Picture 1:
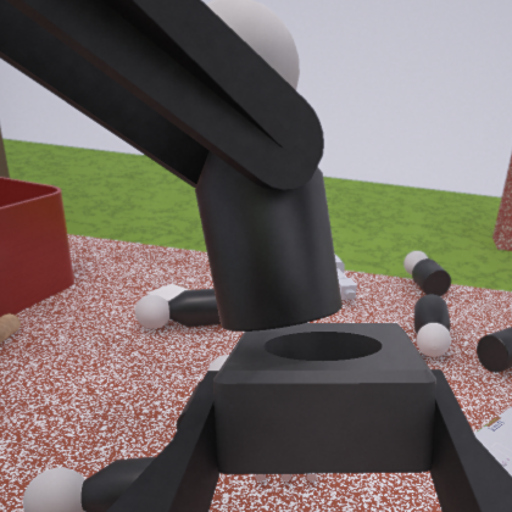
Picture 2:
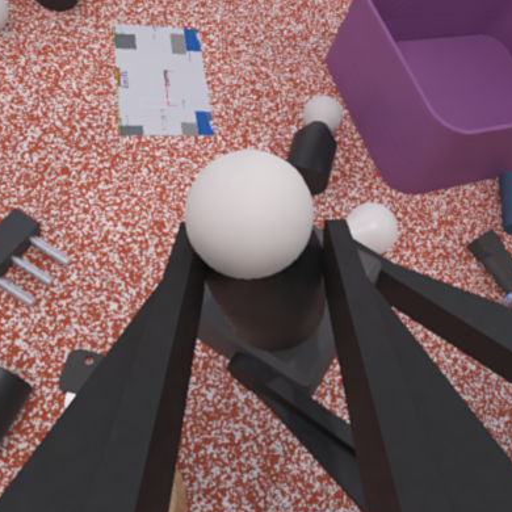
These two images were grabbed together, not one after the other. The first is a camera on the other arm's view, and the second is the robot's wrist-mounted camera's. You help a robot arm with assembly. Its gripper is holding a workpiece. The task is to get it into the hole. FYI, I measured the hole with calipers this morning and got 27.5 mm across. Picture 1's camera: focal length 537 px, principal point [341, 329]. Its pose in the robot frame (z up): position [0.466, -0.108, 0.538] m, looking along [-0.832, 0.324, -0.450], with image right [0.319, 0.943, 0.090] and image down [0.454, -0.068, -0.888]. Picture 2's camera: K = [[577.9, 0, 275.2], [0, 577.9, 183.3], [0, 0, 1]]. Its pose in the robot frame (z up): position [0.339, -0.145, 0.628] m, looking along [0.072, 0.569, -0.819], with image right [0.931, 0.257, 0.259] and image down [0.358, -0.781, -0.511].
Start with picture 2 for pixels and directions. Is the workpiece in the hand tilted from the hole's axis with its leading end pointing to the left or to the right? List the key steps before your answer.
Leading end at [275, 300]
50 mm back along its center line: [250, 219]
If it were straight, that would be at [277, 193]
The difference has a component of 25.2 px to the left
At about 5.14 px/mm, that's 25.2 / 5.14 = 4.9 mm
Its back end leans asin(4.9 / 50) = 6° that way, so its leading end points to the right
Answer: right

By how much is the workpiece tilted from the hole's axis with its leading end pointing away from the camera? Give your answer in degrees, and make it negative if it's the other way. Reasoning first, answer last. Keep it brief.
Leading end at [275, 300]
50 mm back along its center line: [250, 219]
If it were straight, that would be at [277, 193]
The difference has a component of 24.5 px nearer to the camera
At about 4.29 px/mm, that's 24.5 / 4.29 = 5.7 mm
Its back end leans asin(5.7 / 50) = 7° that way, so its leading end points further from the camera
Answer: 7

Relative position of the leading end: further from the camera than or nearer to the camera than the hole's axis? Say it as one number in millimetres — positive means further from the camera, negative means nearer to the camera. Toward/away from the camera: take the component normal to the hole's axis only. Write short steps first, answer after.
Picture 2: leading end at [275, 300], hole at [280, 280]
Picture 1: leading end at [282, 317], hole at [323, 344]
Let g be the gap along the axis, d the offset away from picture 2's camera, and s the offset to the right in picture 2
s ≈ -1.4 mm
In picture 2 it looks -5.4 mm out along the axis: 0.44 g + 0.9 d + 0.01 s = -5.4
In picture 1 it looks 6.1 mm out along the axis: 0.97 g + 0.13 d - 0.21 s = 6.1
Solving: g = 7.3 mm, d = -9.5 mm
Answer: -9.5

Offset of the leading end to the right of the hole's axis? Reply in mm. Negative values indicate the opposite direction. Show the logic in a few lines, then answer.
Leading end at [275, 300], hole at [280, 280]
Gap along the axis ≈ 7.3 mm
Pushed straight in, it lands at [274, 312]
Its miss has a component of 5.1 px to the left
Scale that way ≈ 3.55 px/mm
Offset = 5.1 / 3.55 = 1.4 mm
Answer: -1.4
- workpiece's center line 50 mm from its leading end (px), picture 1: [241, 78]
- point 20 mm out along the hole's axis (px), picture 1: [323, 258]
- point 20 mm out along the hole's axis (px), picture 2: [282, 246]
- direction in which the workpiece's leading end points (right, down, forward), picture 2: [0.09, 0.49, 0.87]
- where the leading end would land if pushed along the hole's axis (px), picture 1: [283, 348]

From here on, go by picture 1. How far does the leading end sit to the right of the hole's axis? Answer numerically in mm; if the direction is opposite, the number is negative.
-9.1

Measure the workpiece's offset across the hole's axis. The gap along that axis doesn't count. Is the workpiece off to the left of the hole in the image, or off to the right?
It's off to the left.
